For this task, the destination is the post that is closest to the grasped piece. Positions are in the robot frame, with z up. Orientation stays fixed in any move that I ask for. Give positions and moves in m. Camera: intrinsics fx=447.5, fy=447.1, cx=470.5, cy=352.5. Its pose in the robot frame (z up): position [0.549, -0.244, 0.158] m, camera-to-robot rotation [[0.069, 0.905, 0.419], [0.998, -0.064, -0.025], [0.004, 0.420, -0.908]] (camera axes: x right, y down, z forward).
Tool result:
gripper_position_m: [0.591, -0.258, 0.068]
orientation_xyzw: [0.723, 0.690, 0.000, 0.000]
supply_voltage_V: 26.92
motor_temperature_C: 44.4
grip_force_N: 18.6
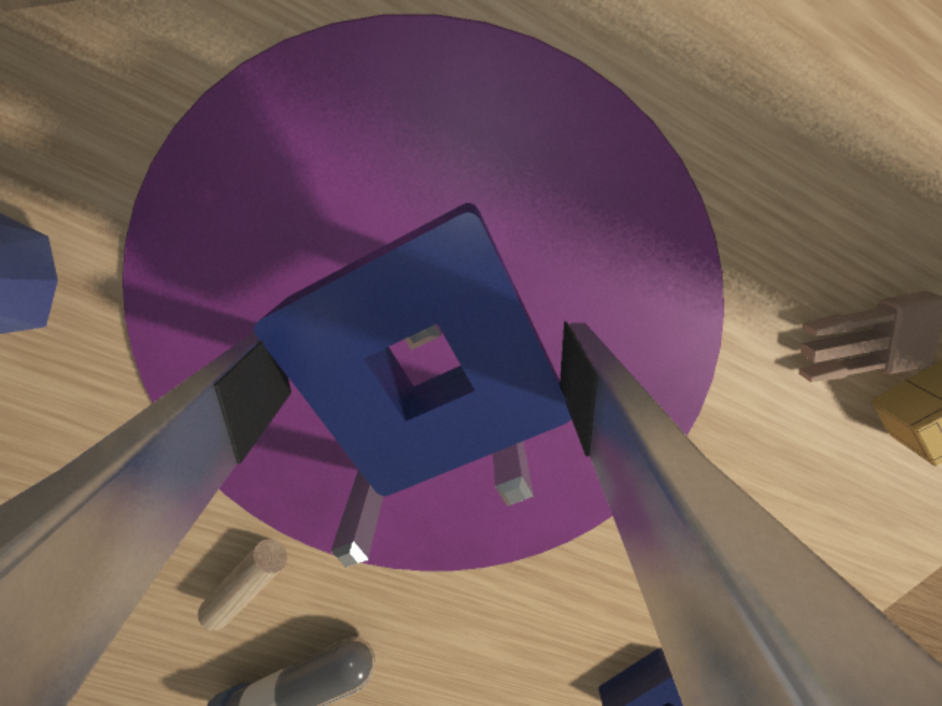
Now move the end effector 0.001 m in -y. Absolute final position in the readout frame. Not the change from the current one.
[0.591, -0.259, 0.068]

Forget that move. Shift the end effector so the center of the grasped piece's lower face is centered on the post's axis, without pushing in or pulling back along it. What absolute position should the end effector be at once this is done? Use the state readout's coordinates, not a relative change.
[0.590, -0.261, 0.068]
